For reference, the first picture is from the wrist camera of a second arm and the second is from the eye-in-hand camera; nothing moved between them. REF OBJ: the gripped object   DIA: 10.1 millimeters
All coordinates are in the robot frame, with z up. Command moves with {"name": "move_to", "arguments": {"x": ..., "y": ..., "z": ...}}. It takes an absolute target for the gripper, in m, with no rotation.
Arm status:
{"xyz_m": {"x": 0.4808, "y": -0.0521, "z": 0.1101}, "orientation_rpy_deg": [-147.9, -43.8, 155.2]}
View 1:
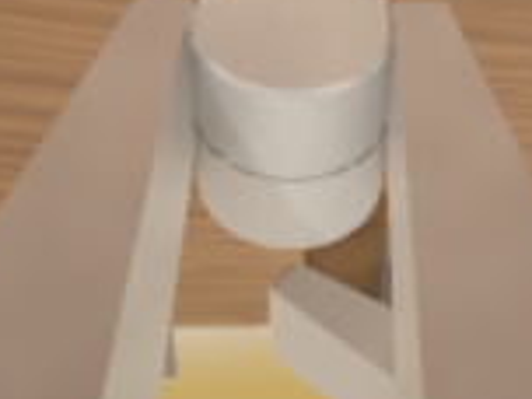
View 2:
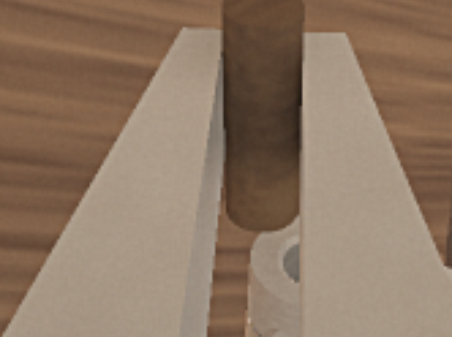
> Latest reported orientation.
[-147.9, -43.8, 155.2]
